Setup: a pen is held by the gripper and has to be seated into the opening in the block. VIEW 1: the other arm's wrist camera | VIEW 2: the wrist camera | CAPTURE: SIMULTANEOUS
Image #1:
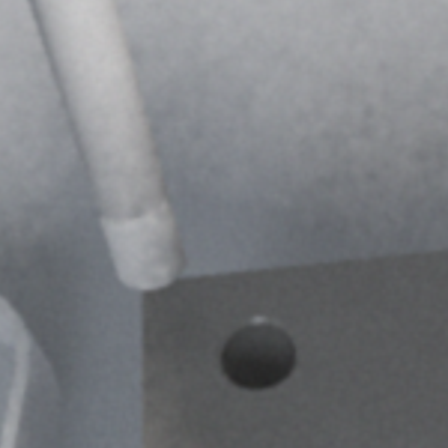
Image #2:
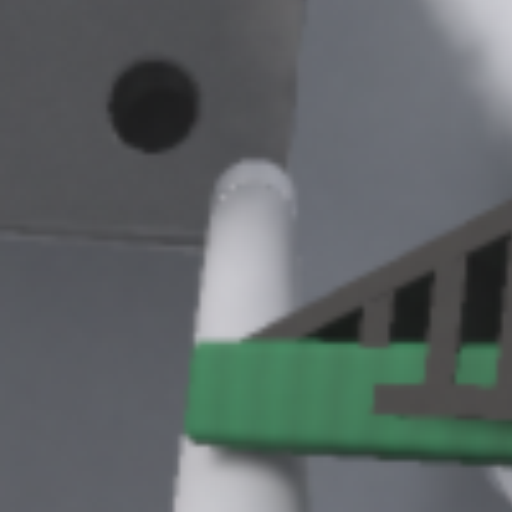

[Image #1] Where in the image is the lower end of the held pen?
(154, 271)

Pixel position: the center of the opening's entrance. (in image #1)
(257, 353)

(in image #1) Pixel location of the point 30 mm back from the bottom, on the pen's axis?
(95, 76)

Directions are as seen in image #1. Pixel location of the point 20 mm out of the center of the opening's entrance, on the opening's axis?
(233, 273)

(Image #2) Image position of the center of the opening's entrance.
(152, 106)

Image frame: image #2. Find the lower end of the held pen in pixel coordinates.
(253, 199)

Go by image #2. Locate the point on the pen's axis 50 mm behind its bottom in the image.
(248, 334)

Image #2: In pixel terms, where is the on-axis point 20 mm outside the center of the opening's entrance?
(143, 86)

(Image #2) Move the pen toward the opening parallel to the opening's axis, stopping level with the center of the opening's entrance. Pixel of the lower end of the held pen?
(253, 203)

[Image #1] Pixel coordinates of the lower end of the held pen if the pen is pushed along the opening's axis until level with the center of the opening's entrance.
(165, 300)

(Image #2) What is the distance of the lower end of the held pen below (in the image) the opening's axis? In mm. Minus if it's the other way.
11.1

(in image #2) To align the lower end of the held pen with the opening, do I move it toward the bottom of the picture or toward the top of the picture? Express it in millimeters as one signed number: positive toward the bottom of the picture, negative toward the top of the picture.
-11.1

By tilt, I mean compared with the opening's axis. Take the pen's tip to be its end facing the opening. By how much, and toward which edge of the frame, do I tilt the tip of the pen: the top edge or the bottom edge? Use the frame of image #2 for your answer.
16° toward the bottom edge

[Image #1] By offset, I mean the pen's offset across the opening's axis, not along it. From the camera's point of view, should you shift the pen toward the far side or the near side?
The near side

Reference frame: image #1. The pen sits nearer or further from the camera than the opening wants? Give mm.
Further, 13.2 mm.
